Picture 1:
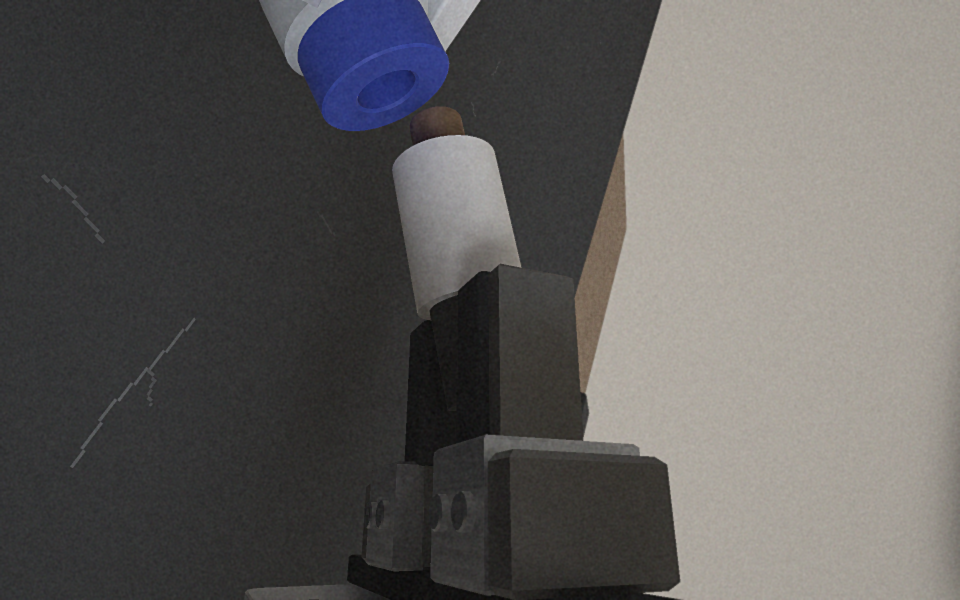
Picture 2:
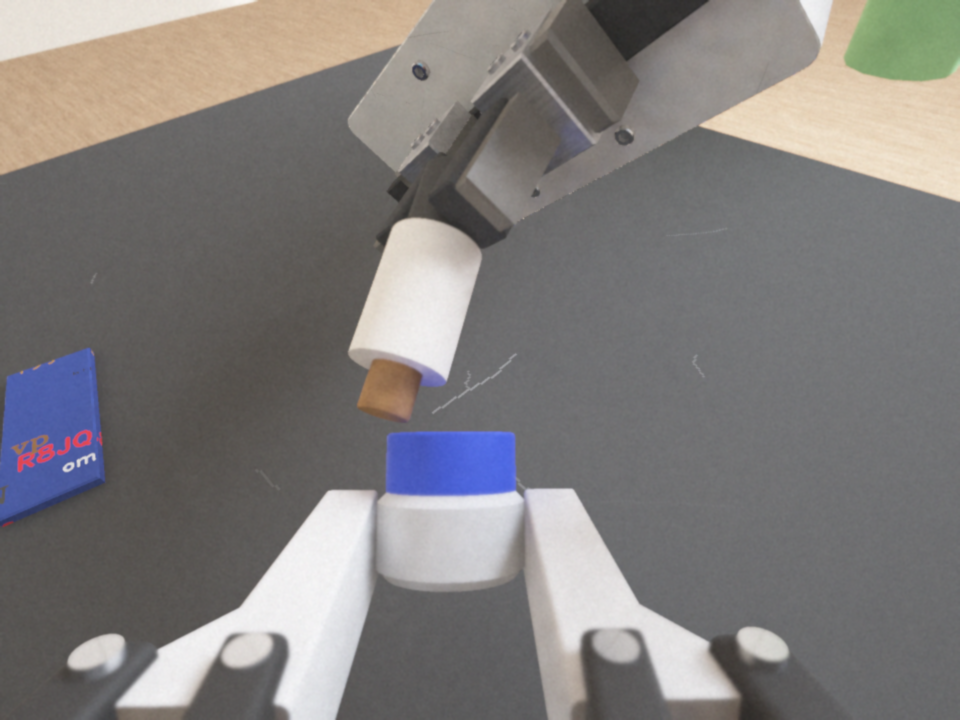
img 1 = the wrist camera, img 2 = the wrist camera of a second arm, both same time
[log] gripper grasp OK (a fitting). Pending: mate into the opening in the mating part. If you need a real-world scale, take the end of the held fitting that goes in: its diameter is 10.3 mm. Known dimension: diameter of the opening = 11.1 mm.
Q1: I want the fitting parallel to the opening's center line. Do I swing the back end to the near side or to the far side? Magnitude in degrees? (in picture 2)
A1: near side, 7 deg

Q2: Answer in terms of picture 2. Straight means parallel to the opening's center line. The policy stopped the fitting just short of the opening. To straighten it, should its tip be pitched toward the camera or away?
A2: Its tip should be pitched away from the camera.

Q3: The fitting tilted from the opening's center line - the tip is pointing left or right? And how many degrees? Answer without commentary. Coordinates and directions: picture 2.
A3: left, 16 deg
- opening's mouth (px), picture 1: [388, 92]
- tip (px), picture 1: [435, 121]
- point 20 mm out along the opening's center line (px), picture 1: [436, 191]
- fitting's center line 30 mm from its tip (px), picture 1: [464, 263]
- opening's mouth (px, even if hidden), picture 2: [451, 433]
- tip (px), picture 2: [382, 414]
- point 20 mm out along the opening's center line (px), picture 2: [451, 331]
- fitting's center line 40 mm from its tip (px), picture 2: [439, 238]
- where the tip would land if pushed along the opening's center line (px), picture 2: [382, 433]
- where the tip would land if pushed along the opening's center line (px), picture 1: [427, 106]

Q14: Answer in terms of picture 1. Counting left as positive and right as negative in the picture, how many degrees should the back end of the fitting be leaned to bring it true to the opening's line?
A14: -13°

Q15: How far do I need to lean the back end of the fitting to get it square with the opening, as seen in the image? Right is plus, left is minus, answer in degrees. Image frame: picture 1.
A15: 13°

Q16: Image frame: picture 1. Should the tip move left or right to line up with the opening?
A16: left
